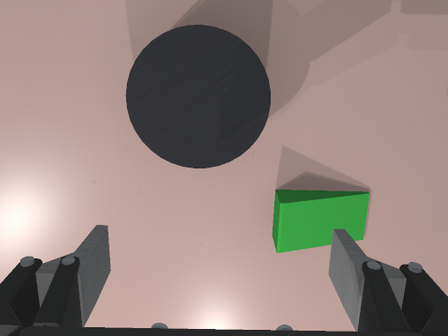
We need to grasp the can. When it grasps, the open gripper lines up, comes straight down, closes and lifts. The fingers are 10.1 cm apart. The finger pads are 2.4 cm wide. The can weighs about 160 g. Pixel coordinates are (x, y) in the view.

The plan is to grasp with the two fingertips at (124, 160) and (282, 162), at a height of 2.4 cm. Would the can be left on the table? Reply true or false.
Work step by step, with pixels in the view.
Way in: clear.
The fingers overlap it by 1.1 cm from their tips.
They meet a corner or a slope.
That's too steep for friction to hold.
Answer: true
